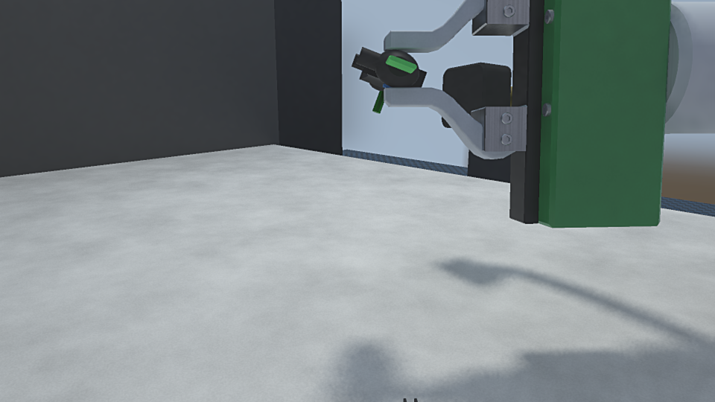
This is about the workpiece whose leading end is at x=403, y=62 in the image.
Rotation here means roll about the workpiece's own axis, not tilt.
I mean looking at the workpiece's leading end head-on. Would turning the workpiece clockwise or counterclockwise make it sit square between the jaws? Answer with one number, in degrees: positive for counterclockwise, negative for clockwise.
+21
